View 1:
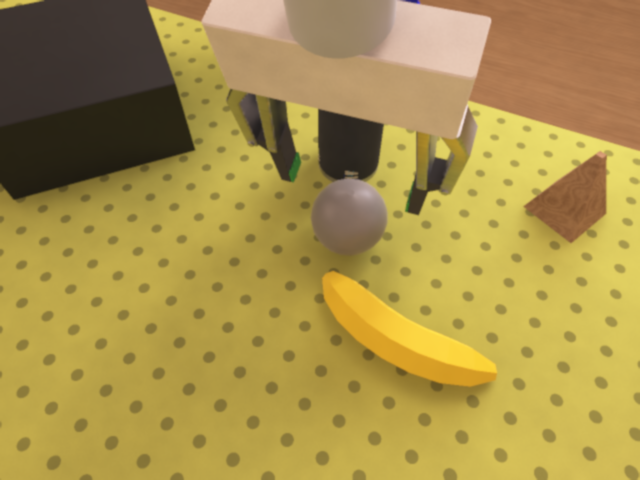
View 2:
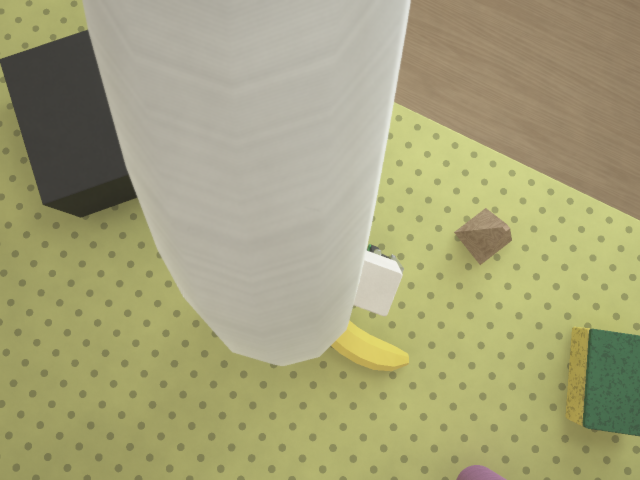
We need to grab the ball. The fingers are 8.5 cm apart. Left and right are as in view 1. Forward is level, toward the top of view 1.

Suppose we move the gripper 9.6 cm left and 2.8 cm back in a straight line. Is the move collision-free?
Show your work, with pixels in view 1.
Path of the gripper's tip: [351, 186] to [217, 216]
Height above the table: 4.4 cm to 4.4 cm
After 1.8 cm, a finger hits the ball at [381, 216].
Answer: No
